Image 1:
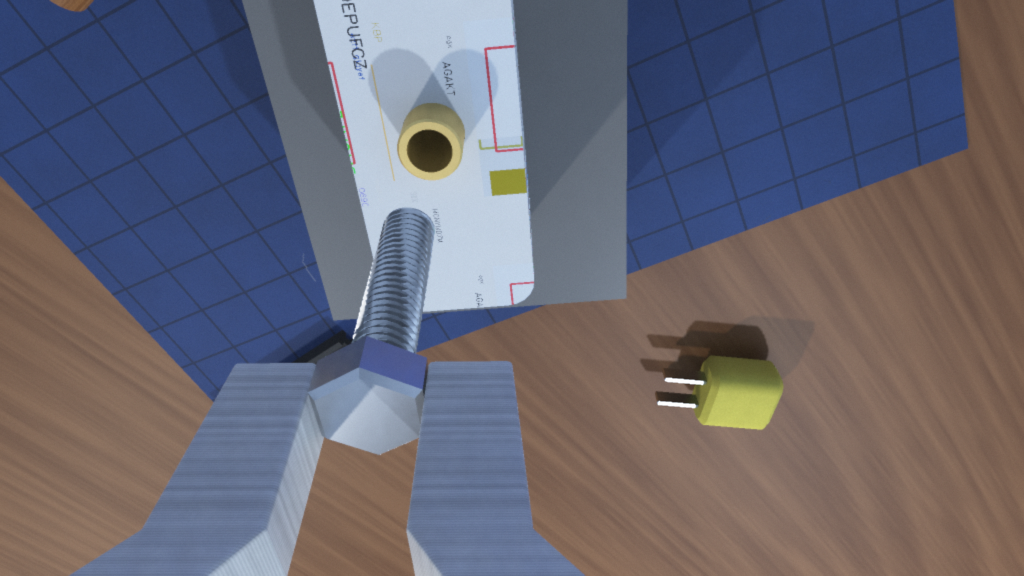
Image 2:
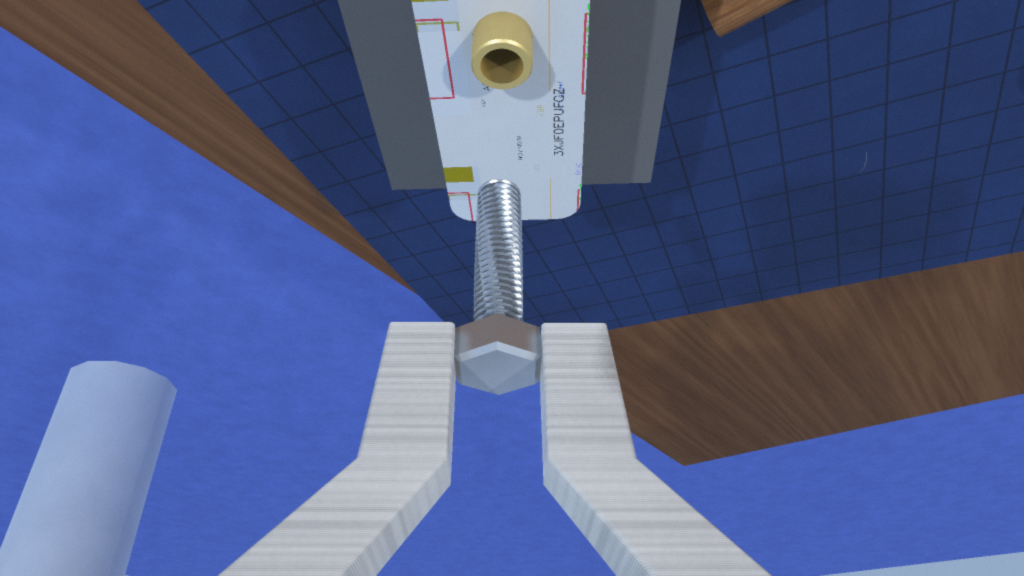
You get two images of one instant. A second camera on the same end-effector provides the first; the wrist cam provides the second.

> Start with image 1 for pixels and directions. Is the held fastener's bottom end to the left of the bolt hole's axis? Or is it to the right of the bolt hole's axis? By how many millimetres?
Left, 0.5 mm

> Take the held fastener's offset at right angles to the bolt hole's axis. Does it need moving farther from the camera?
Yes.

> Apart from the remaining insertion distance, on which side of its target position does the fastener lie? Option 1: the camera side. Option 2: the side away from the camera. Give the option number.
1

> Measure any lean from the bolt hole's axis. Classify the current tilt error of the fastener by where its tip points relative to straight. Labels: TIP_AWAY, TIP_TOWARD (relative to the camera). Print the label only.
TIP_TOWARD
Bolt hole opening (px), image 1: (429, 151)
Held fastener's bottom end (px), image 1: (409, 228)
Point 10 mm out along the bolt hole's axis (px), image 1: (424, 173)
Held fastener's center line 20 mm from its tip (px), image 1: (391, 315)
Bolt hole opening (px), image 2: (501, 66)
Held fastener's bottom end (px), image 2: (499, 194)
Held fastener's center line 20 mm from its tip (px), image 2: (498, 281)
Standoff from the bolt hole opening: 32.5 mm
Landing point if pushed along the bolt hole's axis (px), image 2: (502, 72)
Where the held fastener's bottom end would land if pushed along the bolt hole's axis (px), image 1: (428, 143)
